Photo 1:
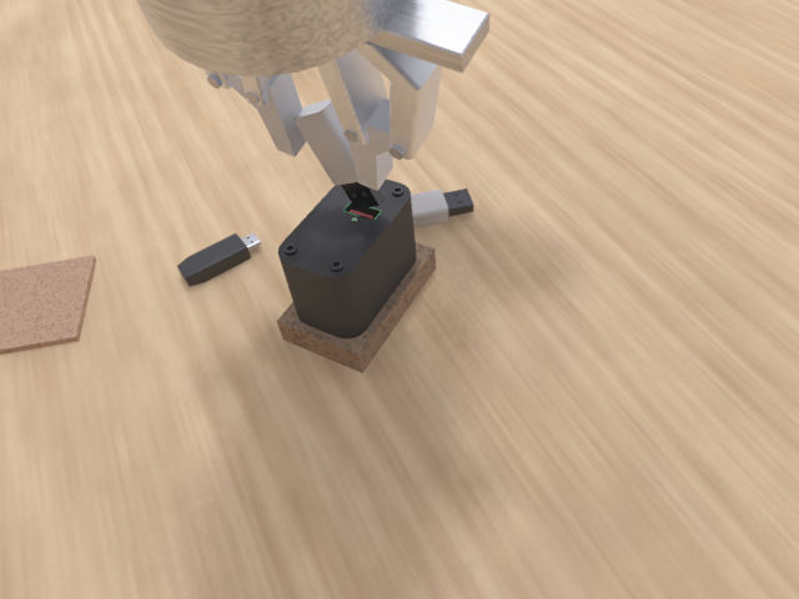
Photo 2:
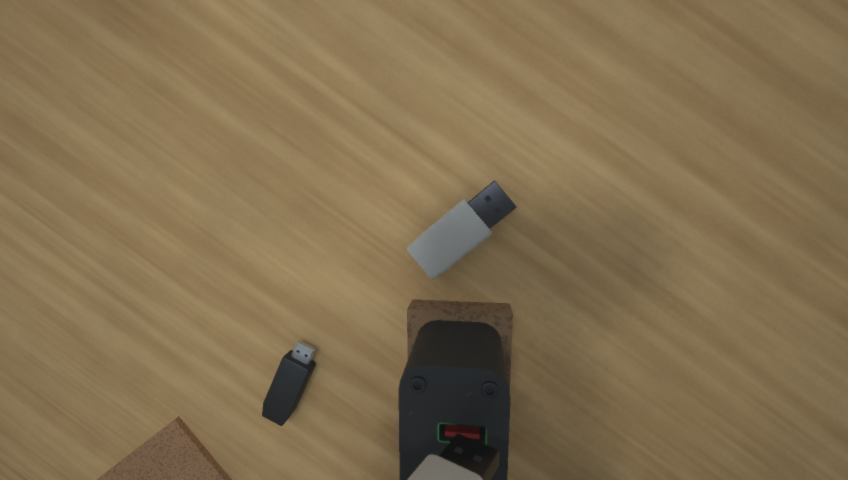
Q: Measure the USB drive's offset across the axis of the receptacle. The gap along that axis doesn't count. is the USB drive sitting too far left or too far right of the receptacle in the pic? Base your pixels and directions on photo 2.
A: too far right
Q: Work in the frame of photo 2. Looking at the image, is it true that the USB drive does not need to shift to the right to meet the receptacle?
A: Yes
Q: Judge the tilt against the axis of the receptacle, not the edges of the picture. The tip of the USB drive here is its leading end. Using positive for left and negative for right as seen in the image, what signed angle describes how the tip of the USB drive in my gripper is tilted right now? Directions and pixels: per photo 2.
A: -25°
